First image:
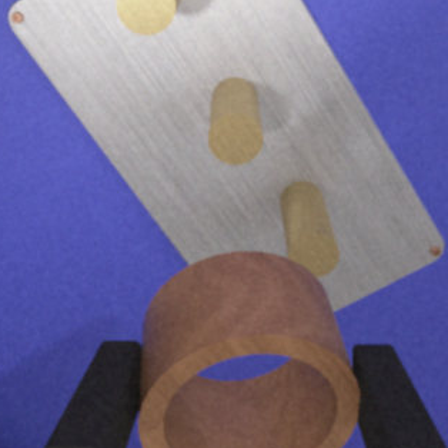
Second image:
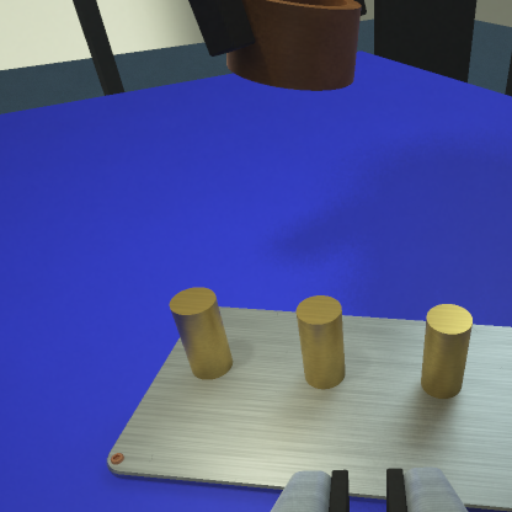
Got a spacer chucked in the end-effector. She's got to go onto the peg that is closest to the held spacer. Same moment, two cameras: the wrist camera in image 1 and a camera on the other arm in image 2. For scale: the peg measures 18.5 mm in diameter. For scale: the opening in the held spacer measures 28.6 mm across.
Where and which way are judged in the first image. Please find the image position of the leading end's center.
(238, 326)

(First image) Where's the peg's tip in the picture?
(235, 140)

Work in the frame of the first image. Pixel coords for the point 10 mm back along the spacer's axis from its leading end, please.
(244, 370)

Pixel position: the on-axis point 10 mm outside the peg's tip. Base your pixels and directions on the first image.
(235, 153)

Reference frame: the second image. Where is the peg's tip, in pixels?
(318, 309)

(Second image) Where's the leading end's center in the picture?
(291, 71)

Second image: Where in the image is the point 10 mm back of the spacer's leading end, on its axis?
(293, 33)

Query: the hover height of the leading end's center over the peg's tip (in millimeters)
89.9

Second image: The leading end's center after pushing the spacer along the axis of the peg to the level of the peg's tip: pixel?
(315, 307)

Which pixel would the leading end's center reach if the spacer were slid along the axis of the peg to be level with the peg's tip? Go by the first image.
(235, 135)

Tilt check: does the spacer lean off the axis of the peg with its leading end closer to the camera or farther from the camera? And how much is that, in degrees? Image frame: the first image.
5° closer

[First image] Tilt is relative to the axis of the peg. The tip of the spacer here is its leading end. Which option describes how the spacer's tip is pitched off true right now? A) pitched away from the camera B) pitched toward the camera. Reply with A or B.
B

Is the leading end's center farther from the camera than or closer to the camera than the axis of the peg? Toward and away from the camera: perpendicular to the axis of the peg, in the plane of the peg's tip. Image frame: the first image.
Closer

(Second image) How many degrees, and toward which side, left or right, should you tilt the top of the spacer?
8 degrees, left

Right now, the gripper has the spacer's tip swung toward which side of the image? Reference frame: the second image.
Left

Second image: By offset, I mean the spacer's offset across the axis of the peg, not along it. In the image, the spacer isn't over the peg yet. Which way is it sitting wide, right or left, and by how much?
Left, 1.2 mm

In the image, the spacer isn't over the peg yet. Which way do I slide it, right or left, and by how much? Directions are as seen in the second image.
Right, 1.2 mm
